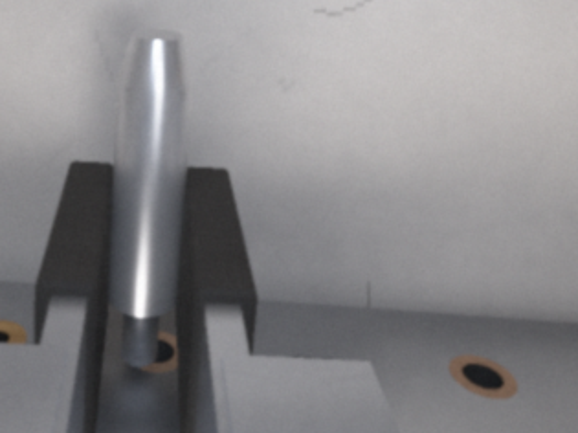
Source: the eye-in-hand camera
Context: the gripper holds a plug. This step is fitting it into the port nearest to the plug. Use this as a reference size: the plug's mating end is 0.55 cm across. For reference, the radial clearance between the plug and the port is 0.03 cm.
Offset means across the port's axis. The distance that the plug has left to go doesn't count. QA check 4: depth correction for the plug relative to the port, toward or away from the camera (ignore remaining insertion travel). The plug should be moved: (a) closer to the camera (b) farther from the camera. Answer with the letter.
b

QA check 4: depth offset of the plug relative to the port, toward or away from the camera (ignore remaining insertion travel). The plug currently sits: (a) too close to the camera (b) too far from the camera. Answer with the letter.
a

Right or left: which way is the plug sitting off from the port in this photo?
left

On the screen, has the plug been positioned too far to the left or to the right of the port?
It has been positioned too far to the left.

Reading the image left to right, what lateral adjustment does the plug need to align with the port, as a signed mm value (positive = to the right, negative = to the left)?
+2.6 mm
